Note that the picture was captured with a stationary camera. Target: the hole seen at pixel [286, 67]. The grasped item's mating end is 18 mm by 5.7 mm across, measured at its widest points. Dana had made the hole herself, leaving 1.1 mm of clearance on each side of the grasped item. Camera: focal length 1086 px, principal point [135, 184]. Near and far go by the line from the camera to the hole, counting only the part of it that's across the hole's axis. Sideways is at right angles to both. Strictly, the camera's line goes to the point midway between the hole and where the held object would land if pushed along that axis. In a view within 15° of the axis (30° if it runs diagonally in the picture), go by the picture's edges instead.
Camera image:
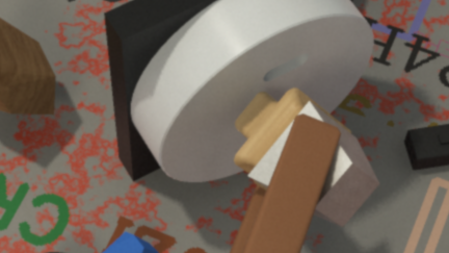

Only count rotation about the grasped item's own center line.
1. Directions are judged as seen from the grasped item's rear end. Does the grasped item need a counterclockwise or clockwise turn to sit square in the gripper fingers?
Clockwise

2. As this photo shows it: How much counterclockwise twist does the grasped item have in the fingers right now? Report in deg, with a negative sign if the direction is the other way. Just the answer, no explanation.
+30

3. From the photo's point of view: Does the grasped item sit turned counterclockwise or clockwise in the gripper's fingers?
Counterclockwise
